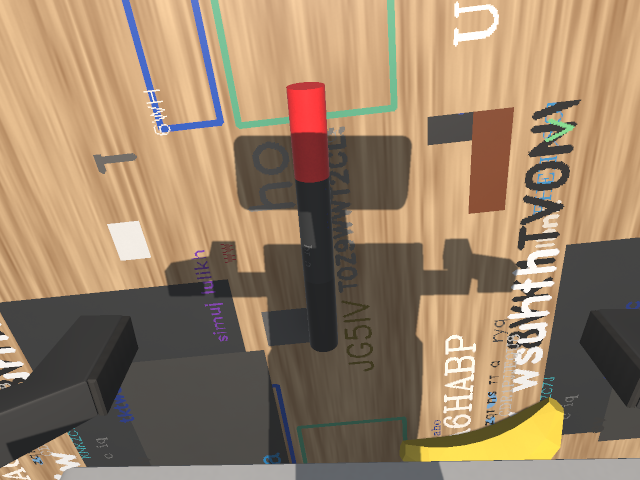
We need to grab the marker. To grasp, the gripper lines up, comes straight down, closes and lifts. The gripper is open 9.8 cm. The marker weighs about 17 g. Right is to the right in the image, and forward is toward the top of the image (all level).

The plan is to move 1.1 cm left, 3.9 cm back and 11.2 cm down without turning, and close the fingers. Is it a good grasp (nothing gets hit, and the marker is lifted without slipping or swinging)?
No.

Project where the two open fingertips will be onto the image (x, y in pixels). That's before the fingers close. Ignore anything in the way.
[205, 238] and [415, 236]

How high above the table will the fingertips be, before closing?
1.9 cm
